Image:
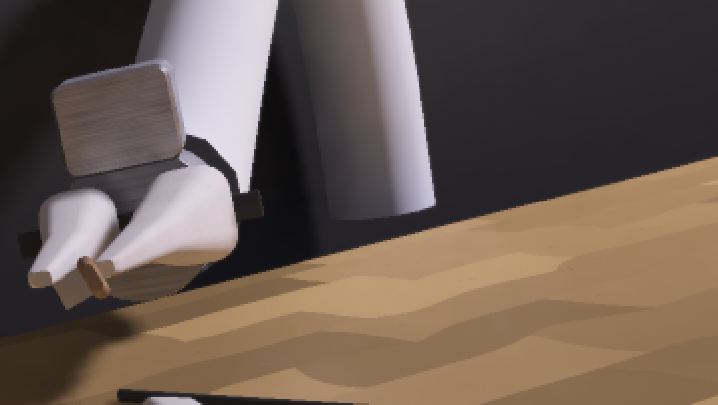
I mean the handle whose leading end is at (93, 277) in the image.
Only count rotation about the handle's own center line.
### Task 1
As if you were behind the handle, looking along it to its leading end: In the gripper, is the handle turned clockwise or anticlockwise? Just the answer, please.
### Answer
clockwise
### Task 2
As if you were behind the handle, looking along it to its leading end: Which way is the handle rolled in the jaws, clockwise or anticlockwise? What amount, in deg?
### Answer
21° clockwise
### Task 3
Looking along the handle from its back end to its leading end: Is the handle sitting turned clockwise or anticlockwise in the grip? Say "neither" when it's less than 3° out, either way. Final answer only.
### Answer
clockwise
